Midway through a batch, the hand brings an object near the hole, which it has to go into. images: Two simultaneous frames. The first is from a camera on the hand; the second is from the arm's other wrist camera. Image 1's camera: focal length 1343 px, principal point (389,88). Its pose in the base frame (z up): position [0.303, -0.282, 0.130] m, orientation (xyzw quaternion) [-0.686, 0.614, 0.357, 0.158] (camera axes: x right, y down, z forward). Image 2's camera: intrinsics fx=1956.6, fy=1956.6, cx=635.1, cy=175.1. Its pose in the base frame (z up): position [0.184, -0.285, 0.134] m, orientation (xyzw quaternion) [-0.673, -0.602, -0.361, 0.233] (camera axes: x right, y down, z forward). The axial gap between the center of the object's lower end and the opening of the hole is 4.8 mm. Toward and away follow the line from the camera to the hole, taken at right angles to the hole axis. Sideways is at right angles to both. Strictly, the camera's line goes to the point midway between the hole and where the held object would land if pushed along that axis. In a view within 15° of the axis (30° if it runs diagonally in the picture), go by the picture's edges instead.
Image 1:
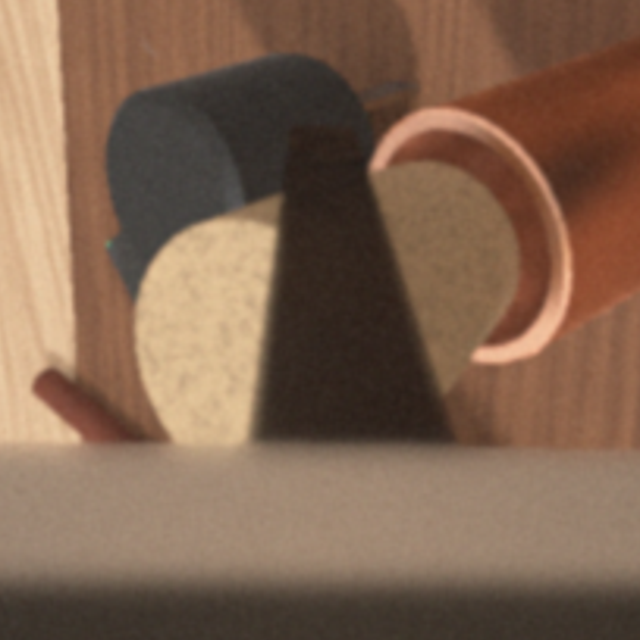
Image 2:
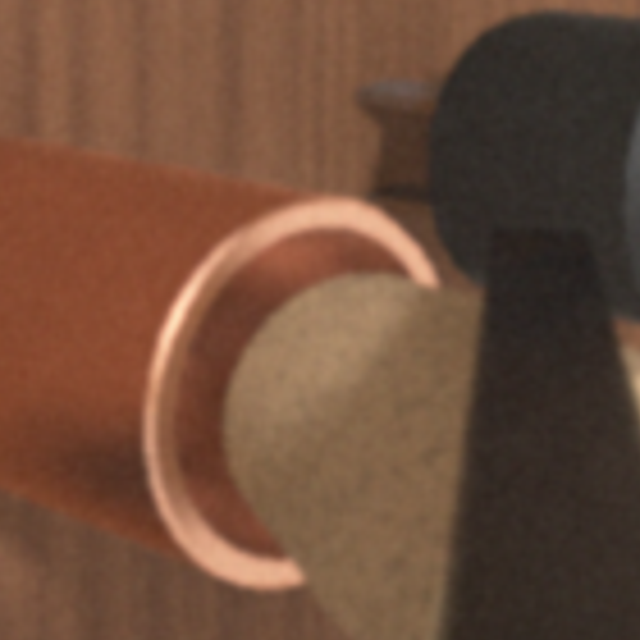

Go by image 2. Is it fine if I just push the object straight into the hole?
No. Tilt the object's tail end 10° toward the top of the picture and 10° further from the camera, pivoting on its leading end. Then slide it straight in.
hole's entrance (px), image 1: (459,239)
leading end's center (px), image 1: (434,251)
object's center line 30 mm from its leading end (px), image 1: (299,336)
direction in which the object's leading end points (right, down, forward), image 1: [0.49, -0.19, 0.85]
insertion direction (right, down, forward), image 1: [0.68, -0.22, 0.69]
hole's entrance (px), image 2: (313,393)
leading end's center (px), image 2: (350,405)
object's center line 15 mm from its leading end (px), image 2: (443,467)
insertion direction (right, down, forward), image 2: [-0.77, -0.12, 0.63]
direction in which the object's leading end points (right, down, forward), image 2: [-0.59, -0.23, 0.77]
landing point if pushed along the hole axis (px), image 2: (312,394)
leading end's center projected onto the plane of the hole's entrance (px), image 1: (459,239)

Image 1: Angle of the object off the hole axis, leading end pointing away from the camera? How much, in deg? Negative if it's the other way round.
14

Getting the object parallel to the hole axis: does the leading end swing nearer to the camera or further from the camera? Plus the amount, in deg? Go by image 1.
nearer, 14°
